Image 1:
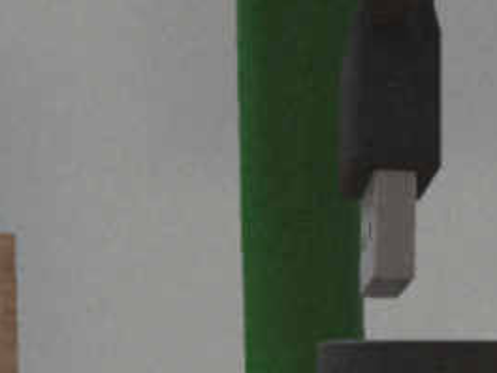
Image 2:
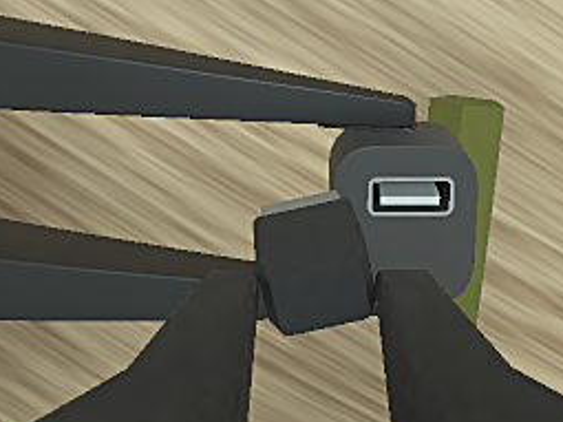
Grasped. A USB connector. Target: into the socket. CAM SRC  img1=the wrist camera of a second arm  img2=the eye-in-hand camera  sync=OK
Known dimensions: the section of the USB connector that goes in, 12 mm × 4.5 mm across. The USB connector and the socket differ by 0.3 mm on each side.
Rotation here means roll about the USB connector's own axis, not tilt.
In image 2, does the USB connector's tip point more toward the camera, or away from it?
away
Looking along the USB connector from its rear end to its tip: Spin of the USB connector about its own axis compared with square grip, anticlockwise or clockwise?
anticlockwise
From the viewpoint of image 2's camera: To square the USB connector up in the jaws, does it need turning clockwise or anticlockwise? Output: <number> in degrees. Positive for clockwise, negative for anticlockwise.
+12
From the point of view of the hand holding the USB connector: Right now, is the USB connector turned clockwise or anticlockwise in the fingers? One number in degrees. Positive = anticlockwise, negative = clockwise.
+12
